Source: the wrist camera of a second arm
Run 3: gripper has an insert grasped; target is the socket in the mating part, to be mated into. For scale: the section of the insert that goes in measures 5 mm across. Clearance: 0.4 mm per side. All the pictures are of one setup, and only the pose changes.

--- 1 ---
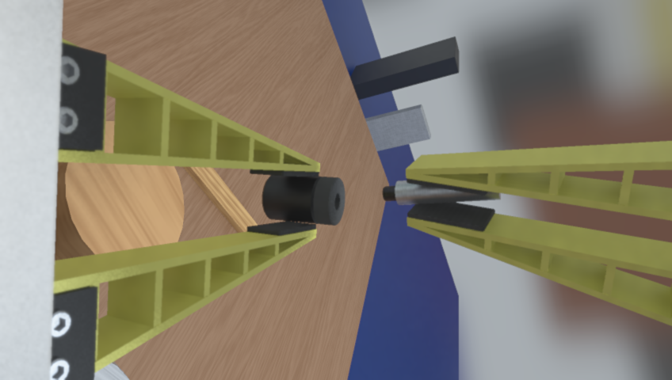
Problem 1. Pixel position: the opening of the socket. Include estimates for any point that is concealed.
[337, 201]
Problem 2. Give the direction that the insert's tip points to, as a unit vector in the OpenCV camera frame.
[-0.92, 0.06, 0.39]
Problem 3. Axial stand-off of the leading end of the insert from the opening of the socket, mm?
16.7 mm

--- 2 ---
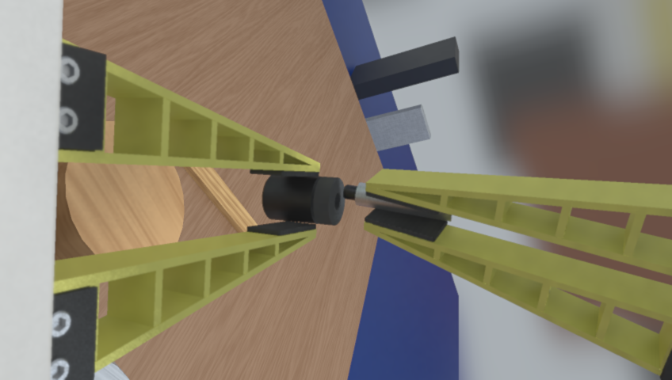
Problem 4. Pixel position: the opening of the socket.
[337, 201]
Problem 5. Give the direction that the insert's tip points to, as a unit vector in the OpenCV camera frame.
[-0.95, -0.16, 0.29]
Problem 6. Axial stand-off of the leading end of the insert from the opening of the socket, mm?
2.9 mm

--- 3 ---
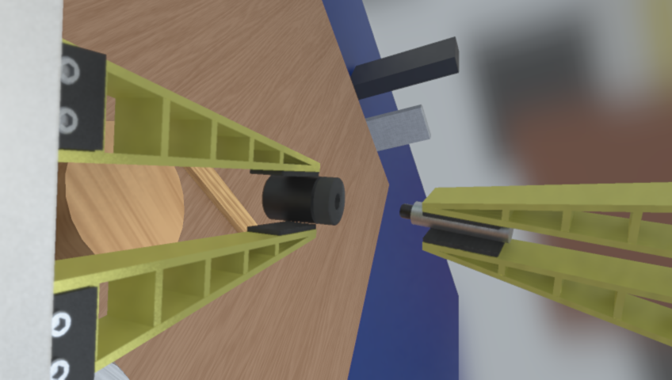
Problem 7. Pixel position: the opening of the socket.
[337, 201]
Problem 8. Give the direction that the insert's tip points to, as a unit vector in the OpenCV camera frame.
[-0.86, -0.15, 0.49]
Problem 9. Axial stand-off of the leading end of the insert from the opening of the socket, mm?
21.2 mm

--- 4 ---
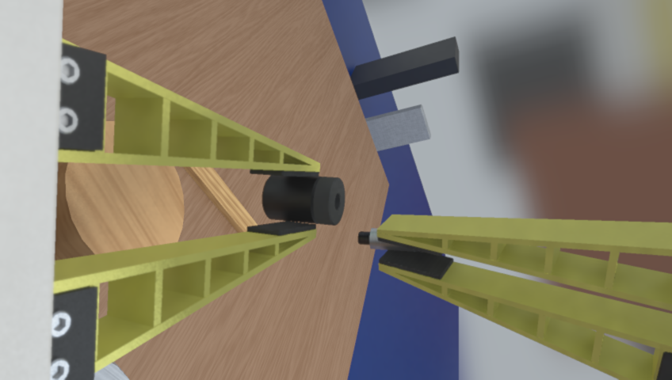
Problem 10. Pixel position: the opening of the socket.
[337, 201]
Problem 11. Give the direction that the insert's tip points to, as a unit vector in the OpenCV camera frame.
[-0.97, -0.03, 0.24]
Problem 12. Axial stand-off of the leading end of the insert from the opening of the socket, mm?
3.2 mm

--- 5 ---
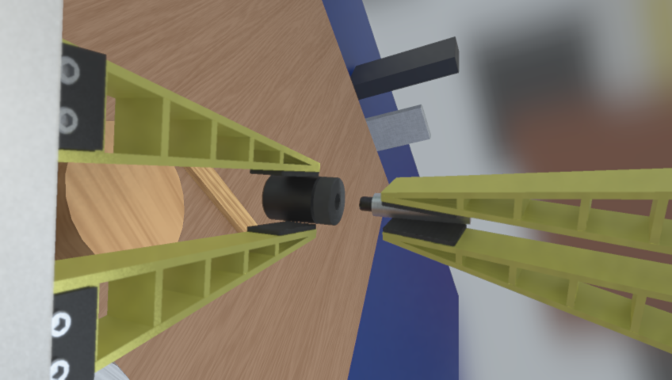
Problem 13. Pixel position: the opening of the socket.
[337, 201]
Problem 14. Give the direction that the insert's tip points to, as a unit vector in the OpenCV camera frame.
[-0.94, -0.07, 0.33]
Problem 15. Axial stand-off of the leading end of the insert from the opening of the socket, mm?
8.3 mm
